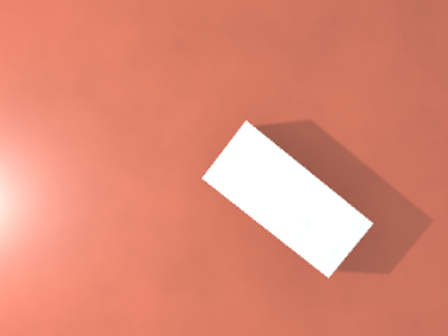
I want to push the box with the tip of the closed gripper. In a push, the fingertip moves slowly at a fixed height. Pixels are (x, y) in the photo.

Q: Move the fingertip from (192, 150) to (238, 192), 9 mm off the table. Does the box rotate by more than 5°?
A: Yes
